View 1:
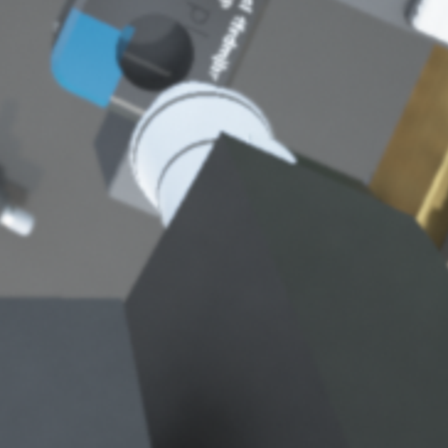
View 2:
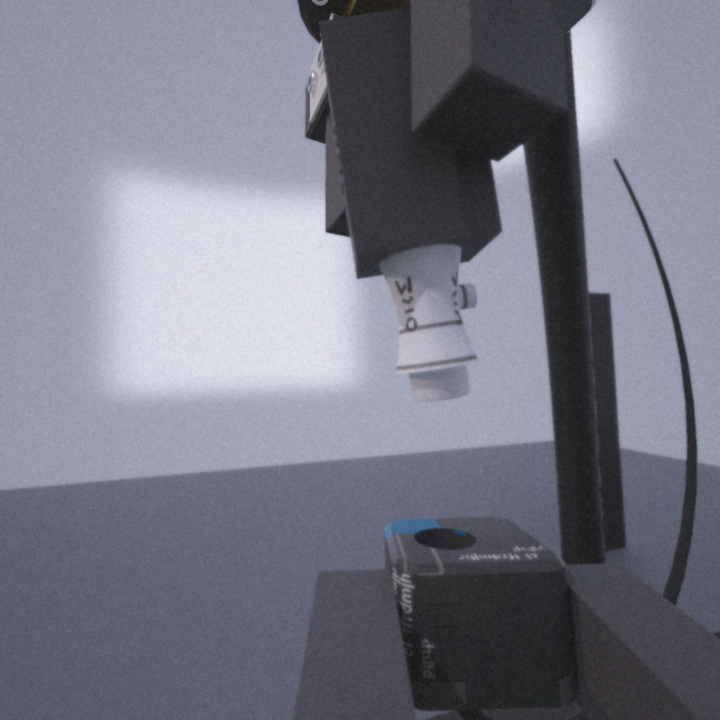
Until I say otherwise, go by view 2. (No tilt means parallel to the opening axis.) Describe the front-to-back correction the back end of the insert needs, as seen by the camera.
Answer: Leaning away from the camera
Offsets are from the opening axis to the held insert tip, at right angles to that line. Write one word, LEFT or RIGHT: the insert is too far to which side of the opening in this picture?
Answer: RIGHT
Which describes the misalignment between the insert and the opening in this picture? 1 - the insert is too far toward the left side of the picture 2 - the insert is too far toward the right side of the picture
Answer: 2
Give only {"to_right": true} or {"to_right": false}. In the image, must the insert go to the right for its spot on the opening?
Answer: {"to_right": false}
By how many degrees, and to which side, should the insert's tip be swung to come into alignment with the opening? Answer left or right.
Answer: 6 degrees, left
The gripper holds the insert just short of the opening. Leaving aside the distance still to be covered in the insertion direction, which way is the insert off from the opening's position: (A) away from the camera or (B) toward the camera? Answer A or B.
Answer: B
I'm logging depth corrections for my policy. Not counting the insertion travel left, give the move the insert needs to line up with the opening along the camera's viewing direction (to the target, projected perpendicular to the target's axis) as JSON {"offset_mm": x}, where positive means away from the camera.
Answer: {"offset_mm": 2}
